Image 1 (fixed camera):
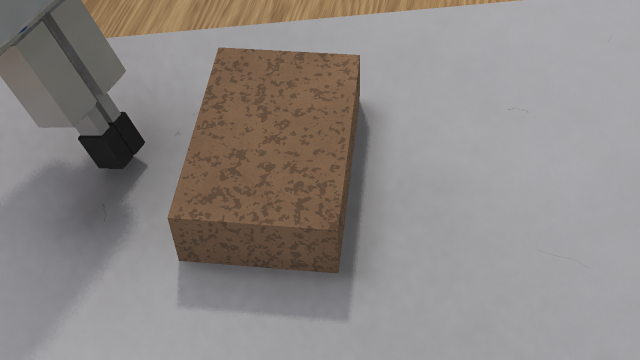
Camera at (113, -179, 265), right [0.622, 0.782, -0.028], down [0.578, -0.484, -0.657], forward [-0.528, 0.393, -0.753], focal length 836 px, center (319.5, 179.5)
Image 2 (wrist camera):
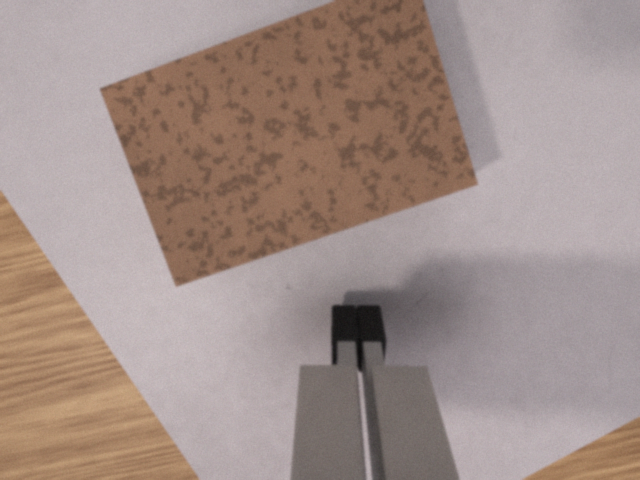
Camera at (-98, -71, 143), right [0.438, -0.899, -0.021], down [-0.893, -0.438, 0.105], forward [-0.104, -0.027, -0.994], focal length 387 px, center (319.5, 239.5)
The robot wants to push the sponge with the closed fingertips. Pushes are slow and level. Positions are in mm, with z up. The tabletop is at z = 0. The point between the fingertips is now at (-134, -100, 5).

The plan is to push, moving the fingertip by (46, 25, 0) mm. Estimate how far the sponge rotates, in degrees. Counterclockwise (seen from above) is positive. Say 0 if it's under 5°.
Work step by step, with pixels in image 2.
The push goes from (355, 321) to (351, 175).
In image 2, it goes mostly up.
The center of mass is at (293, 143).
The push's line passes right of the center of mass.
Pushing up, right of the center of mass, turns it counterclockwise.
Answer: 16

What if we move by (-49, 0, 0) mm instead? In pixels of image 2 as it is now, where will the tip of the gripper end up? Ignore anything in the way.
(296, 435)

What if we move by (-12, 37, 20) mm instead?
(237, 325)
